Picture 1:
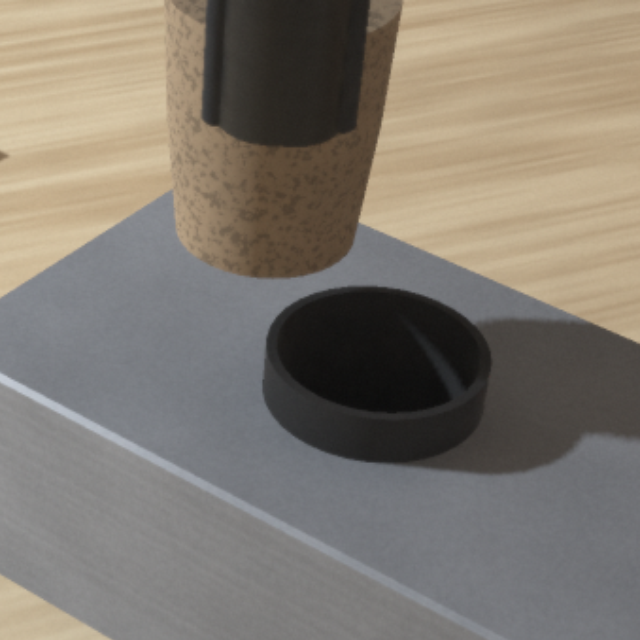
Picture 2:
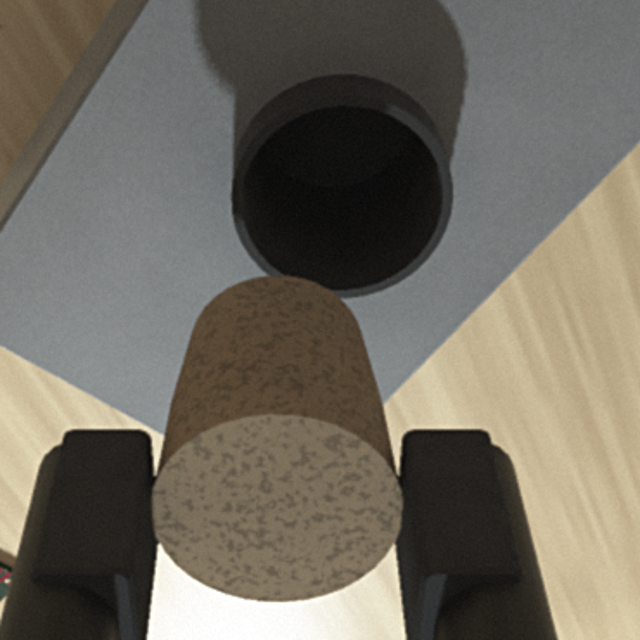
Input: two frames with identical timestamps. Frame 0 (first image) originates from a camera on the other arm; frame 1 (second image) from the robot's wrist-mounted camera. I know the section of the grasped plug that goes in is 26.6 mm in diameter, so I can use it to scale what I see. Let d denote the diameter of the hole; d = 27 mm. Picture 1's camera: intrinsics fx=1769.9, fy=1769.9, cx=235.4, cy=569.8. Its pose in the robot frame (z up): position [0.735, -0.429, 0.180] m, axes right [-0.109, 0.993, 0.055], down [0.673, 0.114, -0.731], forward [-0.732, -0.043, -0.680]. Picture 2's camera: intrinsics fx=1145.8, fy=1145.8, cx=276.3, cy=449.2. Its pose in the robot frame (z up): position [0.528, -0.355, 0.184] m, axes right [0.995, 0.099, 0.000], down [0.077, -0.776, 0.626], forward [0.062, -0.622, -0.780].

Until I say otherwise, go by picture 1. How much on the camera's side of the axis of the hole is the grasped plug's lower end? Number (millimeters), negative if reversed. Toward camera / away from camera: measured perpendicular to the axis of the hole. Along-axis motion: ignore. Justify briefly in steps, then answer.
Picture 1: leading end at [265, 228], hole at [378, 349]
Picture 2: leading end at [276, 351], hole at [342, 203]
Let g be the gap along the axis, d the offset away from picture 1's camera, and s the offset to the right in picture 1
s ≈ -16.4 mm
In picture 1 it looks 13.7 mm out along the axis: 0.82 g + 0.58 d + 0.02 s = 13.7
In picture 2 it looks -10.6 mm across the axis (right is positive): -0.98 d + 0.21 s = -10.6
Solving: g = 11.9 mm, d = 7.3 mm
Answer: -7.3
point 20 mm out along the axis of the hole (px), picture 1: [396, 217]
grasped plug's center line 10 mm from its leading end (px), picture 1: [270, 160]
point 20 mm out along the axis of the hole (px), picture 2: [349, 279]
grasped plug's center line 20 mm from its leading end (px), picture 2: [276, 443]
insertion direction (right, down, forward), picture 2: [0.00, -0.63, 0.78]
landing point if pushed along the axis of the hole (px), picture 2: [276, 304]
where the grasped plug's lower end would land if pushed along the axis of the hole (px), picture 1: [259, 305]
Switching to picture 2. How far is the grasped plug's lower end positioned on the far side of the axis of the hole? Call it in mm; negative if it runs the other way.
15.2
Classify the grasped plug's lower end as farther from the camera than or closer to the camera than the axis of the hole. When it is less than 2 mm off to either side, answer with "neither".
farther
